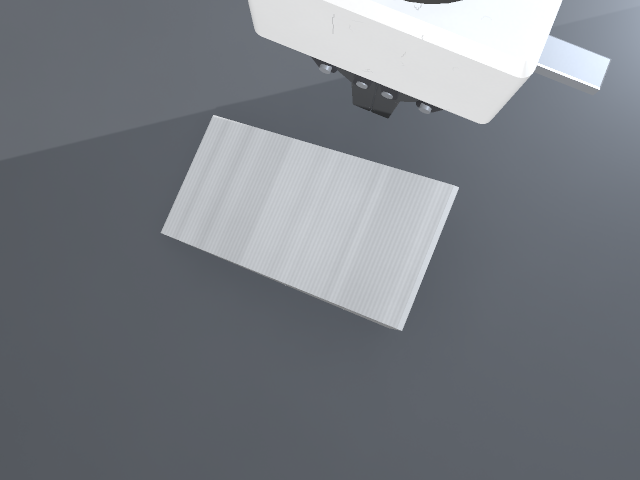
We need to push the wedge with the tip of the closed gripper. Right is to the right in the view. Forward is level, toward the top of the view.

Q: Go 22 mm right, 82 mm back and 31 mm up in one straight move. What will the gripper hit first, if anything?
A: The wedge
